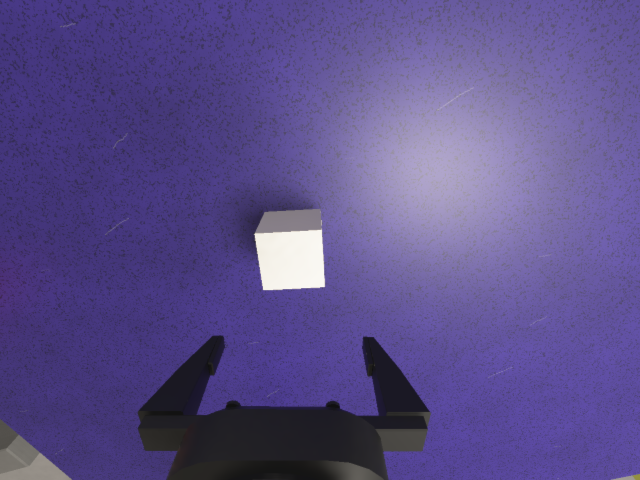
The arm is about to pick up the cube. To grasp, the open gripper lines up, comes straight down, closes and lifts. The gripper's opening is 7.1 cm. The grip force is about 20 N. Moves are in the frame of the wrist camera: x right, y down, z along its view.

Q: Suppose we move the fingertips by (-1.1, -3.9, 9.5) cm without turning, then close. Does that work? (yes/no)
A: yes

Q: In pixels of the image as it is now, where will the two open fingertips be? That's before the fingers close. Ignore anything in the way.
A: (246, 255) and (333, 256)

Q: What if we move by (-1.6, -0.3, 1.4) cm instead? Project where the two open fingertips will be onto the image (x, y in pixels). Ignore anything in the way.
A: (203, 327) and (330, 328)

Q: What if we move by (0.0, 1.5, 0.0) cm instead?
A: (224, 370) and (362, 371)

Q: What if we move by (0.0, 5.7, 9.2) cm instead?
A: (259, 373) and (346, 374)

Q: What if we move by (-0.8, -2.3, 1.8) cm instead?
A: (220, 291) and (344, 292)
